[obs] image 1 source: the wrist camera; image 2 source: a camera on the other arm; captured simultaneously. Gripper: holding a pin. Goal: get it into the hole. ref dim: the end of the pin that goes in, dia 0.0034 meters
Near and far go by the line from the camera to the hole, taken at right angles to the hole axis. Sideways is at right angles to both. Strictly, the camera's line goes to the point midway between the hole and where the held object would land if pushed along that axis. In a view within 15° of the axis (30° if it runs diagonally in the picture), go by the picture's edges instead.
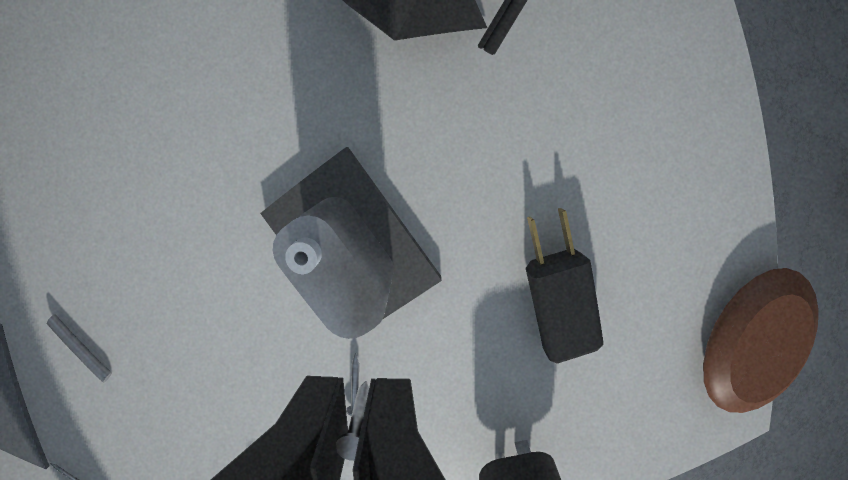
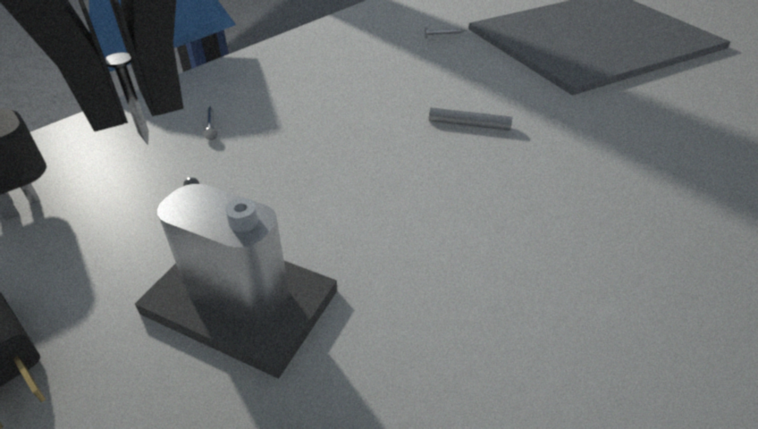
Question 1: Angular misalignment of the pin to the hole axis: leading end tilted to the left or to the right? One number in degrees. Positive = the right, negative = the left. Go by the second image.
0.1
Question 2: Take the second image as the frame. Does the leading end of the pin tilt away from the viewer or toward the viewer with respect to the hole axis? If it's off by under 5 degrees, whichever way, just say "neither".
neither
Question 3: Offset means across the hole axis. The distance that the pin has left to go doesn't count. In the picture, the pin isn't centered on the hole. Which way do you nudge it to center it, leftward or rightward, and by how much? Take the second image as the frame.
Rightward, 22 mm
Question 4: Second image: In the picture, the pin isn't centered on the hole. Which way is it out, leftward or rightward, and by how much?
Leftward, 22 mm
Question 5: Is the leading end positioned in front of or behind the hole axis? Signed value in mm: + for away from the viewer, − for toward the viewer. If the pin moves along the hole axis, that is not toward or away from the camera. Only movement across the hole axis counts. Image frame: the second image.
31
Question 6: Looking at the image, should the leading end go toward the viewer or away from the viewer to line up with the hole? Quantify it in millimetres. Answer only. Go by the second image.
31 mm toward
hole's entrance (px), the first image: (301, 258)
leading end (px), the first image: (366, 381)
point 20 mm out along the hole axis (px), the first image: (280, 280)
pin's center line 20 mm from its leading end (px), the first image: (357, 422)
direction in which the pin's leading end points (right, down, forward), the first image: [0.00, -0.23, 0.97]
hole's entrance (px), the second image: (240, 207)
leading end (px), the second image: (147, 144)
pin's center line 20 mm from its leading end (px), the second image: (128, 90)
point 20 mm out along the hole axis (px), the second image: (228, 156)
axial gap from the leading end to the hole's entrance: 10 mm
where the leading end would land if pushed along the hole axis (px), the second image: (156, 169)
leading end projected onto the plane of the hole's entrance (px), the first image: (369, 364)
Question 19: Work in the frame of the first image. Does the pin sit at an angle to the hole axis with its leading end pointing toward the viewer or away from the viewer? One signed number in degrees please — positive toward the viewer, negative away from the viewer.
0.2
